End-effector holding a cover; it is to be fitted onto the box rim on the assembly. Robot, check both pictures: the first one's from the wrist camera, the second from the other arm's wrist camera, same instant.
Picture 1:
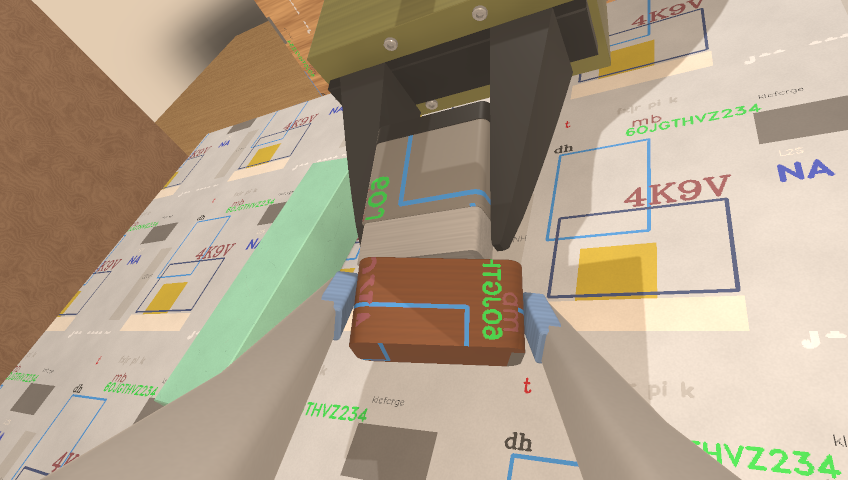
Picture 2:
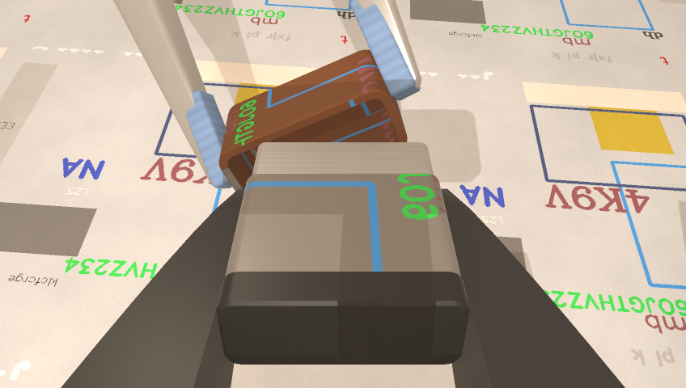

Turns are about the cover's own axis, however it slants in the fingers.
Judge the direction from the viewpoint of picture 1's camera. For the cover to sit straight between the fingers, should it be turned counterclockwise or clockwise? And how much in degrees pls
Clockwise, 7°
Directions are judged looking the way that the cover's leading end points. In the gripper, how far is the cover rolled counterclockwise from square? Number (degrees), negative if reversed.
7
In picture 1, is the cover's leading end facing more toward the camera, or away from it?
Away
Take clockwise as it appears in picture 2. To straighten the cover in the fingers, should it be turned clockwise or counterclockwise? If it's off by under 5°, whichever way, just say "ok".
Counterclockwise
